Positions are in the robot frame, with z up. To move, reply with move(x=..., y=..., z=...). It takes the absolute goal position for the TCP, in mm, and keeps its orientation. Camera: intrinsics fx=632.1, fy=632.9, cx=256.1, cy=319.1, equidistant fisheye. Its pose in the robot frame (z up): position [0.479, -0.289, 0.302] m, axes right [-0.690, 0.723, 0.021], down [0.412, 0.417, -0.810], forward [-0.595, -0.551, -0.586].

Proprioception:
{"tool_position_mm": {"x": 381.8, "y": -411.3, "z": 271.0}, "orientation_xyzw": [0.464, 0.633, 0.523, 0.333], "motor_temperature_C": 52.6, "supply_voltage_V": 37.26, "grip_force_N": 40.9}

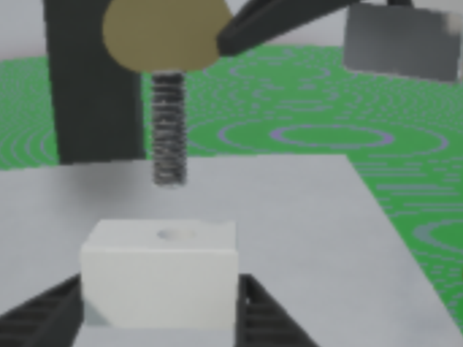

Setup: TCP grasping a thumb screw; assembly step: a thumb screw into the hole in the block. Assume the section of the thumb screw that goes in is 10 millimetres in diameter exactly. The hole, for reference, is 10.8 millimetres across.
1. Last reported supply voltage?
37.26 V
